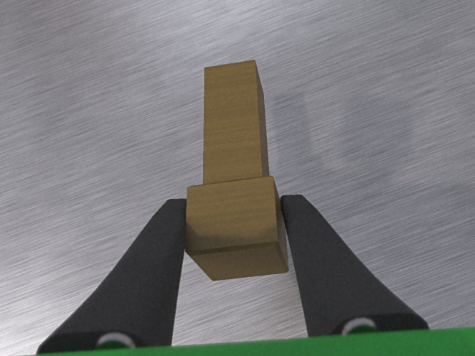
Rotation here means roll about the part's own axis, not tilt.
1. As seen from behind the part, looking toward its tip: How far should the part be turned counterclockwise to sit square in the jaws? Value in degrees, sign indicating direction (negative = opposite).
-12
